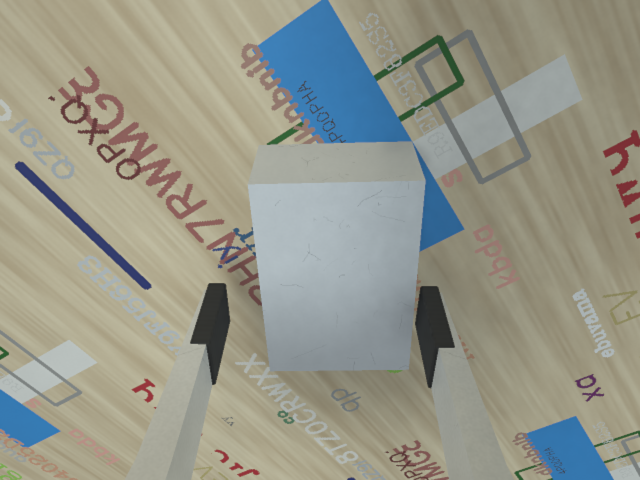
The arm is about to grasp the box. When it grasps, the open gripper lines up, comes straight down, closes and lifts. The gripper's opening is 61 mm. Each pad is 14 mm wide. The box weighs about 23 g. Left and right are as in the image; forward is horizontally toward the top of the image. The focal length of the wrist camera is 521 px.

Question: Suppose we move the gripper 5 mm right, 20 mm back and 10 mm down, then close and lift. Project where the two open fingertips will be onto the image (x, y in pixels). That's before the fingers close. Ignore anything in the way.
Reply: (252, 327) and (422, 330)

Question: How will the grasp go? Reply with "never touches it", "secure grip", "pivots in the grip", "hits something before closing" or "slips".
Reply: secure grip
